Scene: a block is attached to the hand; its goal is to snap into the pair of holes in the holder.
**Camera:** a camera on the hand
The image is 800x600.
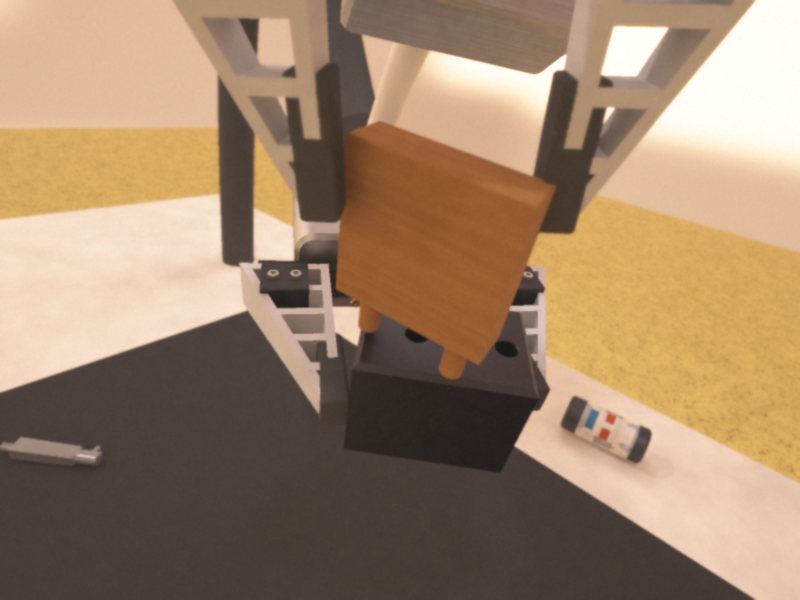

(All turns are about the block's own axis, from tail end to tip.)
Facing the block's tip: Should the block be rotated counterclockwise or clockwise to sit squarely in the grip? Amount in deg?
28° clockwise

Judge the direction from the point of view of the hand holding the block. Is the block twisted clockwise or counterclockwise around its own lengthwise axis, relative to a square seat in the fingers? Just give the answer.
clockwise

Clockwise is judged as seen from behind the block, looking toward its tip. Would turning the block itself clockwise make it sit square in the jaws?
no

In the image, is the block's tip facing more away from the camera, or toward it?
away
